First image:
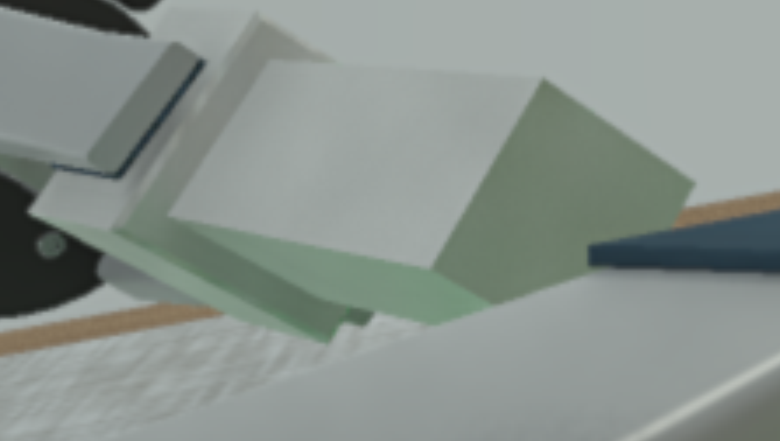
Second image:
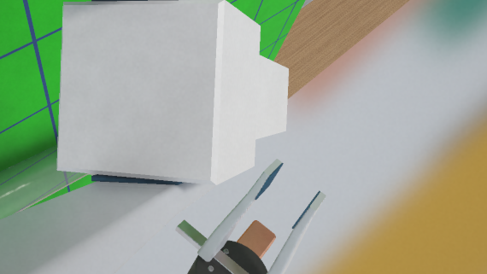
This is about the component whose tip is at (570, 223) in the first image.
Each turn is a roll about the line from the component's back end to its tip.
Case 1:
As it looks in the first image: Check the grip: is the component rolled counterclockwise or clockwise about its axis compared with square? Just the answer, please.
counterclockwise
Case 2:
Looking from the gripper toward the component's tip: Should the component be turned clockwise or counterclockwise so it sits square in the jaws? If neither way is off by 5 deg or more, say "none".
none
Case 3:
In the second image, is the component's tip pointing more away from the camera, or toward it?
away
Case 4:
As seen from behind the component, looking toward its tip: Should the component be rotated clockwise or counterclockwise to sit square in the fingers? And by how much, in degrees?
3 deg counterclockwise
